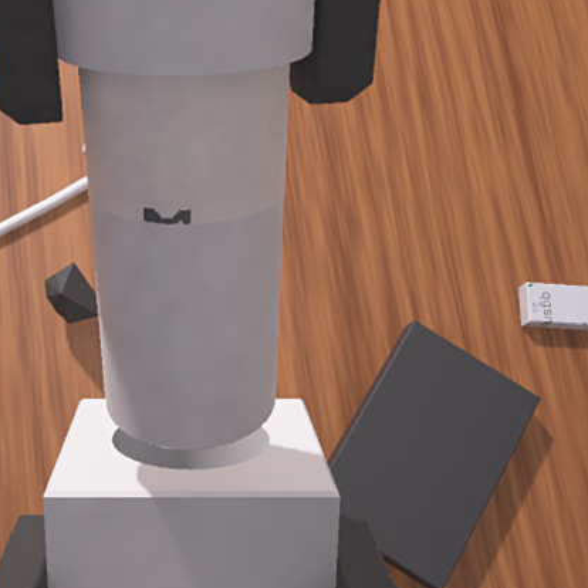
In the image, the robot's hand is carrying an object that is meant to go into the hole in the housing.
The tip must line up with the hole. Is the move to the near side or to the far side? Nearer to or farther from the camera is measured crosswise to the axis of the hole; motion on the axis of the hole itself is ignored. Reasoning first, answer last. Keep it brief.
Tip at (190,404), hole at (190,436)
Gap along the axis ≈ 8.7 mm
Pushed straight in, it lands at (190,469)
Its miss has a component of 32.7 px to the near side
Scale that way ≈ 3.01 px/mm
Offset = 32.7 / 3.01 = 10.9 mm
=> far side
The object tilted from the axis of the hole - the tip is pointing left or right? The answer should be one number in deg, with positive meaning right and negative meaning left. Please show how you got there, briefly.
Tip at (190,404)
30 mm back along its center line: (185,165)
If it were straight, that would be at (190,153)
The difference has a component of 4.5 px left
At about 9.2 px/mm, that's 4.5 / 9.2 = 0.5 mm
Its rear end leans asin(0.5 / 30) = 1° that way, so its tip points right
=> 1
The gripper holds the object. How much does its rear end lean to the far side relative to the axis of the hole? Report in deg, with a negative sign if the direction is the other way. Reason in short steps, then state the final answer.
If it were straight, the object would be seen about 70° from end-on
It's seen about 56° from end-on
Its rear end leans 70 - 56 = 14° to the near side, so its tip points to the far side
=> -14
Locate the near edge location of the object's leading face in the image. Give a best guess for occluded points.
(191,450)
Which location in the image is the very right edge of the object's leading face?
(266,403)
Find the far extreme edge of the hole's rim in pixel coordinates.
(190,409)
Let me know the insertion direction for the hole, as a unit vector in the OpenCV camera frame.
[0.00, 0.97, 0.26]
